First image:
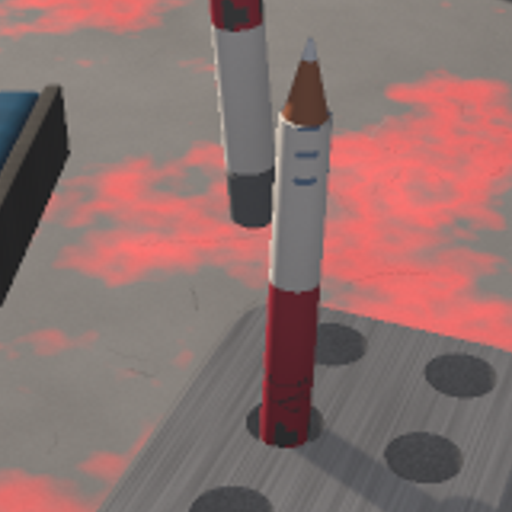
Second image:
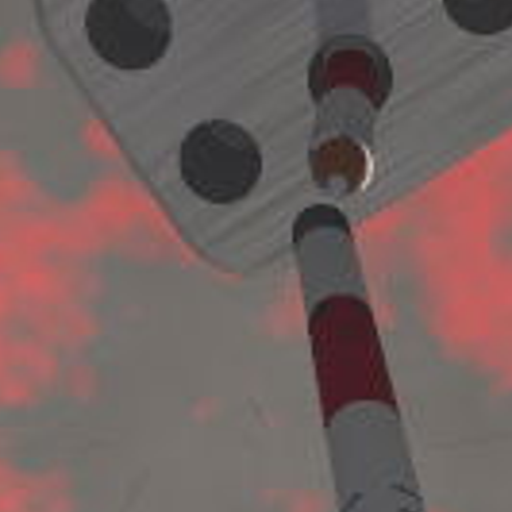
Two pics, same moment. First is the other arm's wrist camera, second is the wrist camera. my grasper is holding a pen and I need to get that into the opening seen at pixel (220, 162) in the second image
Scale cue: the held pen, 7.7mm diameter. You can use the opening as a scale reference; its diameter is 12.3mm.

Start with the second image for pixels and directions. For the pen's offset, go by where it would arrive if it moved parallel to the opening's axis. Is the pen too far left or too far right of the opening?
right
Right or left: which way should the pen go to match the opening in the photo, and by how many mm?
Left, 15.8 mm
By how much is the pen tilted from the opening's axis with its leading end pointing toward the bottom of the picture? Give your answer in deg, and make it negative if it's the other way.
-3
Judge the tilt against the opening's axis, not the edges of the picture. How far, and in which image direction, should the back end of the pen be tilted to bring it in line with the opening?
6° to the left
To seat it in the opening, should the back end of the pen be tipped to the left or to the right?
left
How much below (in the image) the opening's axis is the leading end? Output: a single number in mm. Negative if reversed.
2.3
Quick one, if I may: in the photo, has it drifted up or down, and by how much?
Down, 2.3 mm
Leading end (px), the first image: (255, 218)
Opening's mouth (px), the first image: (331, 344)
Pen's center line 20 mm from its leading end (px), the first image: (245, 105)
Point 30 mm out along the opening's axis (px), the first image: (343, 190)
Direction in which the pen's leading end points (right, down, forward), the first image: [0.01, 0.87, 0.50]
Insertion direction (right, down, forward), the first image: [-0.10, 0.88, 0.47]
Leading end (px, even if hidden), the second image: (320, 230)
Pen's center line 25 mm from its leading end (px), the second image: (335, 297)
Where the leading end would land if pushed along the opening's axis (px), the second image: (328, 177)
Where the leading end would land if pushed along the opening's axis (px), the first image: (247, 370)
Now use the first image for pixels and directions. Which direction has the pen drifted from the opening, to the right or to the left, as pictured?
It has drifted to the left.
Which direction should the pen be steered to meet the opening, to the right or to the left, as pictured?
It should be steered to the right.
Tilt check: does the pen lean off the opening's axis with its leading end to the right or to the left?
Right
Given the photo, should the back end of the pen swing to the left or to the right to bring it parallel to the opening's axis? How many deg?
7 degrees right
